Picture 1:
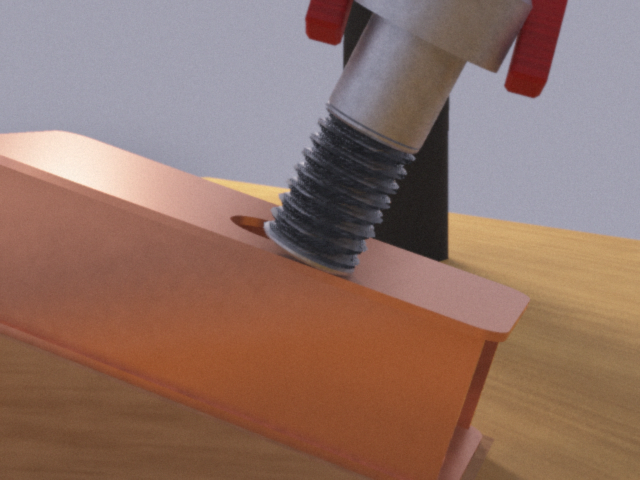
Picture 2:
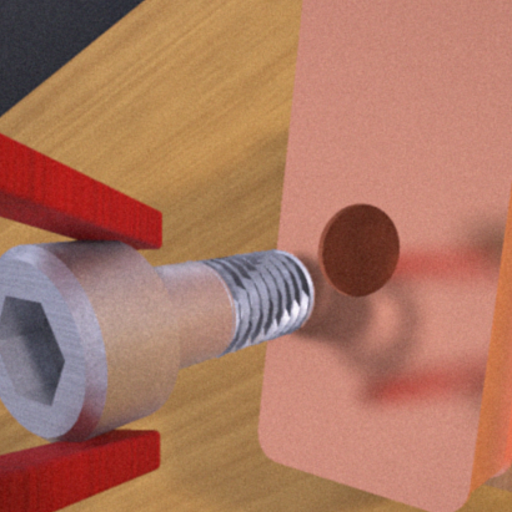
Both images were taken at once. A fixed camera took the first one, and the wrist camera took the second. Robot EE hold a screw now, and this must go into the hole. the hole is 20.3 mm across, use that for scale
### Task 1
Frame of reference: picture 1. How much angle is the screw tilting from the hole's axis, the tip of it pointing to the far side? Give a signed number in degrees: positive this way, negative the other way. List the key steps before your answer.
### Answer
If it were straight, the screw would be seen about 79° from end-on
It's seen about 77° from end-on
Its back end leans 79 - 77 = 2° to the near side, so its tip points to the far side
So: 2

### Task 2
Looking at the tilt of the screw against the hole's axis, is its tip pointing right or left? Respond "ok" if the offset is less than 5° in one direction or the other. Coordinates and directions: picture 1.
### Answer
left

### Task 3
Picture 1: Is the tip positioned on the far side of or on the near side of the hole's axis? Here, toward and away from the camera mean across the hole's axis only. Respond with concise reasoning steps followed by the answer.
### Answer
Picture 1: tip at (307,251), hole at (277,232)
Picture 2: tip at (282,291), hole at (357,250)
Let g be the gap along the axis, d the offset away from picture 1's camera, and s the offset to the right in picture 1
s ≈ 6.7 mm
In picture 1 it looks -1.8 mm out along the axis: 0.98 g + 0.18 d = -1.8
In picture 2 it looks 15.3 mm out along the axis: 0.49 g - 0.83 d - 0.27 s = 15.3
Solving: g = 1.8 mm, d = -19.6 mm
So: near side
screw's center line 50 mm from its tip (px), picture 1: (431,15)
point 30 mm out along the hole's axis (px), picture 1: (321,92)
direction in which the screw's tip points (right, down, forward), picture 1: [-0.45, 0.86, 0.22]
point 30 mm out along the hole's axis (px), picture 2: (274,234)
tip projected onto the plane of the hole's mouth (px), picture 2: (286,291)
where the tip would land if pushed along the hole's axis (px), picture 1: (304,260)
